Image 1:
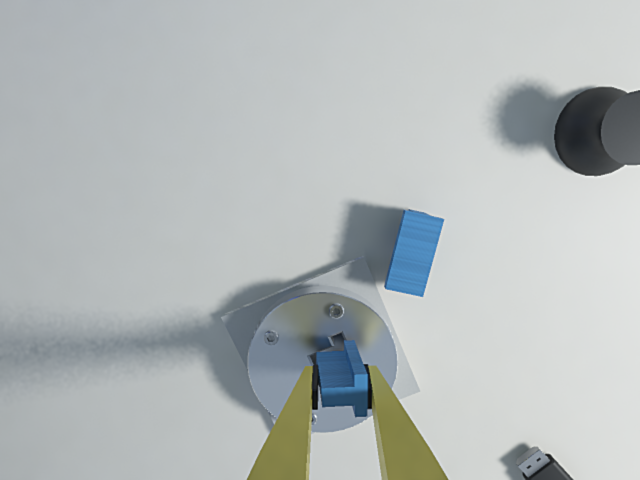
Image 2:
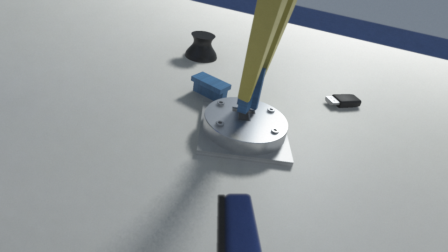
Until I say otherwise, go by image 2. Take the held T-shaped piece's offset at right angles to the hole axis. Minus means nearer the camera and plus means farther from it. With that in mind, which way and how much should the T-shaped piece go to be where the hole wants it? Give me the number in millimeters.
-2.1 mm
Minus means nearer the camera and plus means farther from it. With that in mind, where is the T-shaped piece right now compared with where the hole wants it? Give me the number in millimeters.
+2.1 mm
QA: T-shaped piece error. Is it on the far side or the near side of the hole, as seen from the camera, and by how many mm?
Far side, 2.1 mm
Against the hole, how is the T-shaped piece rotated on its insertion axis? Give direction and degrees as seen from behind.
Clockwise 22°
